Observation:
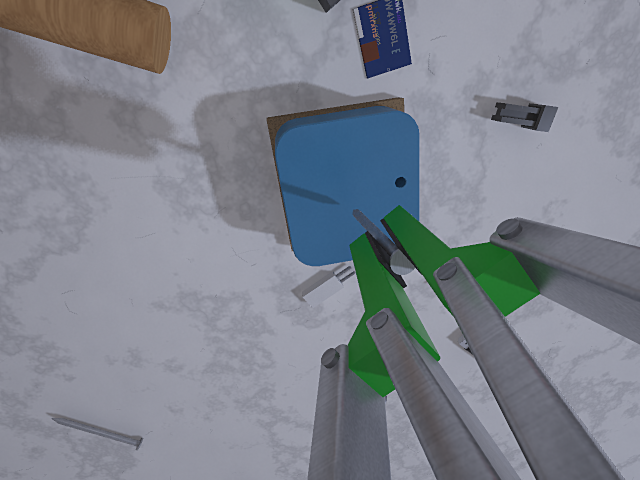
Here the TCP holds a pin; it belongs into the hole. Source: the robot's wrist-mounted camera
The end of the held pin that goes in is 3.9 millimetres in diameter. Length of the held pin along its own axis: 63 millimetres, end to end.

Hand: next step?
Swing the pin's back end 6.8° toward the bottom of the picture, pivoting on its tip. Move the pin 2.34 cm to the right and 1.10 cm toward the top of the picture. Then push it straight in.
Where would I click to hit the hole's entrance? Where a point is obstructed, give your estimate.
[400, 182]
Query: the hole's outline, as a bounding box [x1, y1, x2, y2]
[395, 177, 405, 187]
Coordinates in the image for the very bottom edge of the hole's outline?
[400, 187]
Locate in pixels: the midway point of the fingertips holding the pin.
[384, 238]
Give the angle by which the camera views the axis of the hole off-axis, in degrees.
25.9
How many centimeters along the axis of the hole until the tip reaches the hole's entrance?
0.50 cm
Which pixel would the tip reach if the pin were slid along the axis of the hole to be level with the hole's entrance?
[351, 206]
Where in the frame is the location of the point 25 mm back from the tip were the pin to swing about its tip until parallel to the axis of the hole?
[366, 232]
